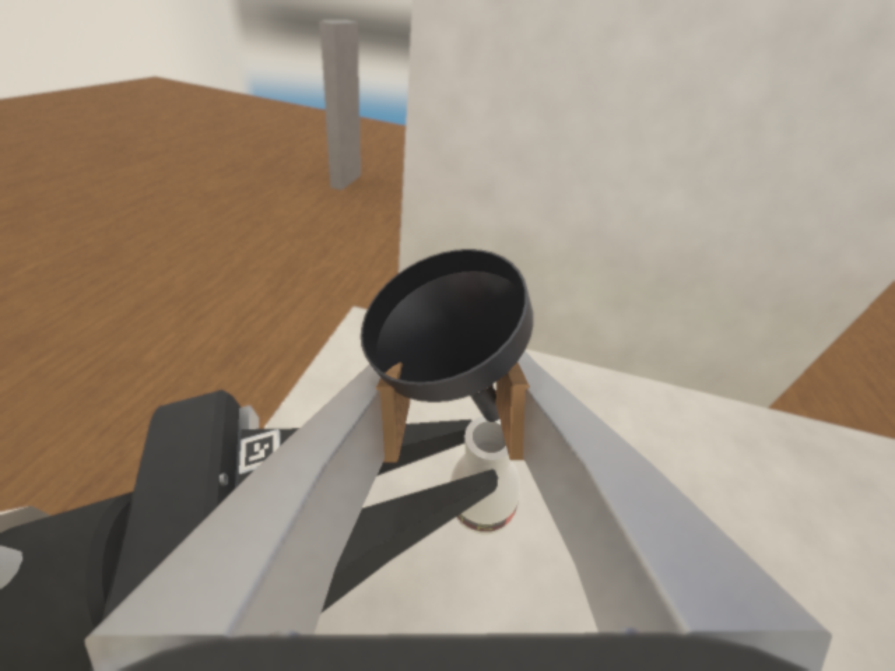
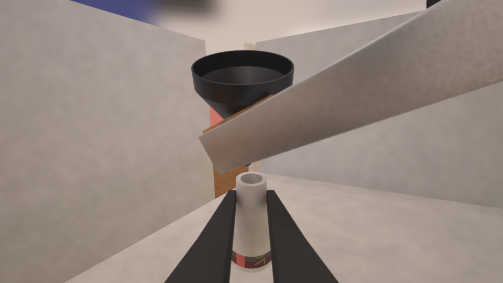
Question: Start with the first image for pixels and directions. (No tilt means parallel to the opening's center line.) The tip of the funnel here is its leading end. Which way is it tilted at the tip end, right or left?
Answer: right
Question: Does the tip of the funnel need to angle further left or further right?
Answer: Further left
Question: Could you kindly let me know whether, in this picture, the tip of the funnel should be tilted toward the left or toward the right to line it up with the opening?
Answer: The tip should be tilted toward the left.
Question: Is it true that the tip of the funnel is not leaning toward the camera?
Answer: Yes
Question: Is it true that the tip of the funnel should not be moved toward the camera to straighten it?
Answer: No
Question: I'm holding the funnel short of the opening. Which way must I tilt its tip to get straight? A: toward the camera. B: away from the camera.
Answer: A
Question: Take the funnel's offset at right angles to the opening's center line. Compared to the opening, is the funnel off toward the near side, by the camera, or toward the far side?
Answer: Toward the far side, 4.6 mm.
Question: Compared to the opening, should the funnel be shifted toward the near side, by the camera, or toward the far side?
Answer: Toward the near side, 4.6 mm.
